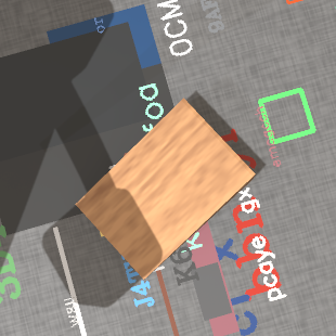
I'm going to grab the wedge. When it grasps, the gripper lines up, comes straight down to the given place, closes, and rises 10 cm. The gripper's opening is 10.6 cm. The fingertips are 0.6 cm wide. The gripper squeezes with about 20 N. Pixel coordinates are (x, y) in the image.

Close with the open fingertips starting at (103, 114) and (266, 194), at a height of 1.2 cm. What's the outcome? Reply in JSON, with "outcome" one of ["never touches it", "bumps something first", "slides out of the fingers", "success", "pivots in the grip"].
{"outcome": "success"}
